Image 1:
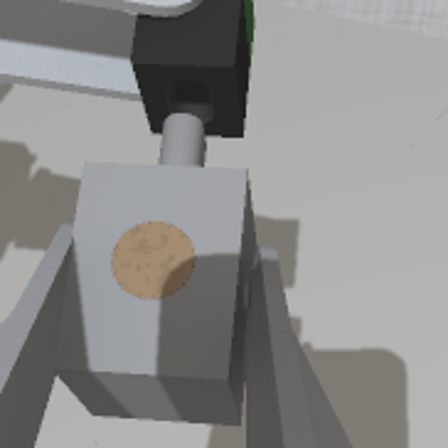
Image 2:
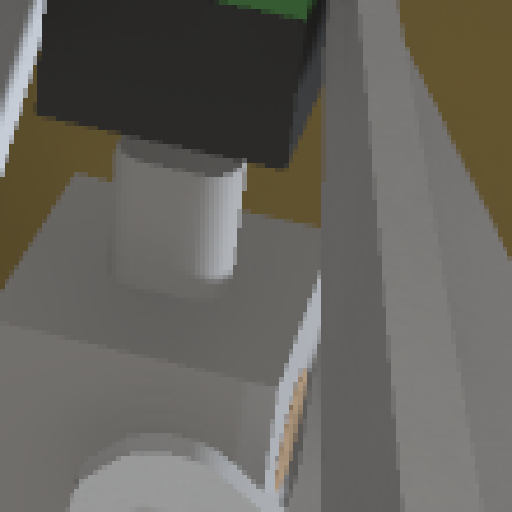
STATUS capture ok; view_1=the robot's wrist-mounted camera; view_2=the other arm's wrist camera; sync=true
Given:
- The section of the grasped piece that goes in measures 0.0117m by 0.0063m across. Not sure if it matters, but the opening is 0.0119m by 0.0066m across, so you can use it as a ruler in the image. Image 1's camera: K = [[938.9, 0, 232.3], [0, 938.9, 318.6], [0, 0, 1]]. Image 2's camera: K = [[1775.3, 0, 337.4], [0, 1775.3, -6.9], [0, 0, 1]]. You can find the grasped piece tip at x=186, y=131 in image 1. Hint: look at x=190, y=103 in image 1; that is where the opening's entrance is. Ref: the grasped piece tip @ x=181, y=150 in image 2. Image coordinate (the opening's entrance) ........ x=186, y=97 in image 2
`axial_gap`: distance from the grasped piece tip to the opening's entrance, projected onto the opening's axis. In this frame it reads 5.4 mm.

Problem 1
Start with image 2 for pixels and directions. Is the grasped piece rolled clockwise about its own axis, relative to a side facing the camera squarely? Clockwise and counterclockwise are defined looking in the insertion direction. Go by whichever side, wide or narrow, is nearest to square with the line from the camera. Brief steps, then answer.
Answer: Across its leading end, its midline runs from x=121, y=137 to x=241, y=164
Square to the camera, that would run from x=118, y=144 to x=243, y=156
So it's rolled about 13° counterclockwise
=> No
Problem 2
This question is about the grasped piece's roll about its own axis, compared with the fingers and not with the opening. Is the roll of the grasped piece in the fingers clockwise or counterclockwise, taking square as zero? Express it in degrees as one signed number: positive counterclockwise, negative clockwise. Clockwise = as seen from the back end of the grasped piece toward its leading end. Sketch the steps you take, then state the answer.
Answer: Across its leading end, its midline runs from x=121, y=137 to x=241, y=164
Square in the fingers, that would run from x=119, y=142 to x=243, y=158
So it's rolled about 10° counterclockwise
=> 10
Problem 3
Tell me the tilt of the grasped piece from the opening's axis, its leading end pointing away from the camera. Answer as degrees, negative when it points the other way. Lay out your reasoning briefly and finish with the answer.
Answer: Leading end at x=181, y=150
30 mm back along its center line: x=155, y=412
If it were straight, that would be at x=155, y=412
The difference has a component of 0.0 px away from the camera
At about 7.19 px/mm, that's 0.0 / 7.19 = 0.0 mm
Its back end leans asin(0.0 / 30) = 0° that way
=> 0
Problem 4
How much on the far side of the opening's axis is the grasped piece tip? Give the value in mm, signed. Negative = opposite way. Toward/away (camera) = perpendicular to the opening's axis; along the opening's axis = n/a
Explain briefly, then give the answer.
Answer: Image 2: leading end at x=181, y=150, opening at x=186, y=97
Image 1: leading end at x=186, y=131, opening at x=190, y=103
Let g be the gap along the axis, d the offset away from image 2's camera, and s the offset to the right in image 2
s ≈ 0.0 mm
In image 2 it looks 4.6 mm out along the axis: 0.85 g - 0.53 d = 4.6
In image 1 it looks -0.1 mm across the axis (right is positive): 1.0 d + 0.04 s = -0.1
Solving: g = 5.3 mm, d = -0.1 mm
=> -0.1
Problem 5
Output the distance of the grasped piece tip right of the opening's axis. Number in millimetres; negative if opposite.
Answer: 0.0
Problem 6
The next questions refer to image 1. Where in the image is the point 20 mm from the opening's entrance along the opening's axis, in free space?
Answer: x=176, y=214
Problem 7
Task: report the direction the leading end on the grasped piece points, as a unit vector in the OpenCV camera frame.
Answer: [0.09, -0.94, 0.33]
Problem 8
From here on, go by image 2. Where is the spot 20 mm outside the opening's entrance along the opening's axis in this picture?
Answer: x=167, y=283
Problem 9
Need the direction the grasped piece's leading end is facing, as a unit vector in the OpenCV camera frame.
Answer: [0.13, -0.87, -0.47]
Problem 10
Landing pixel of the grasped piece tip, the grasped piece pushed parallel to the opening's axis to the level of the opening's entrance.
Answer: x=186, y=98
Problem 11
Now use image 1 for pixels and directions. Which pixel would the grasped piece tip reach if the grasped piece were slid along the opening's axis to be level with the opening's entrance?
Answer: x=189, y=102
